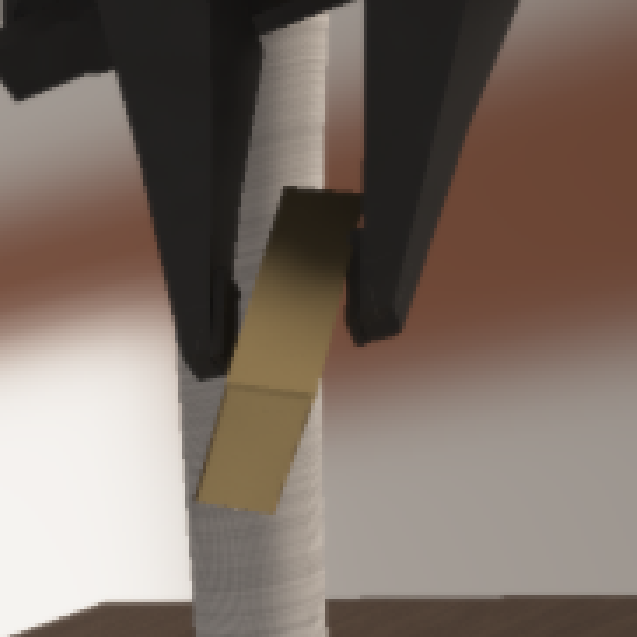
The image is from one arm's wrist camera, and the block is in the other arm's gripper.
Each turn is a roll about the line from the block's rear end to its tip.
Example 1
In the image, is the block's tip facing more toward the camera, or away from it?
Toward
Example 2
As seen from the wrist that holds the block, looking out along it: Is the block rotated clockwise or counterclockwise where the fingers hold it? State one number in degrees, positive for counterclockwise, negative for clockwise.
25
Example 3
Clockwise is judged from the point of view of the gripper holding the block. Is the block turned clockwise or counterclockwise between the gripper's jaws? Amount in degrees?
Counterclockwise, 25 deg
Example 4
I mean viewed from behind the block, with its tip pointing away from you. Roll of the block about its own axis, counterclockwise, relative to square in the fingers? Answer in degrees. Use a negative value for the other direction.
25
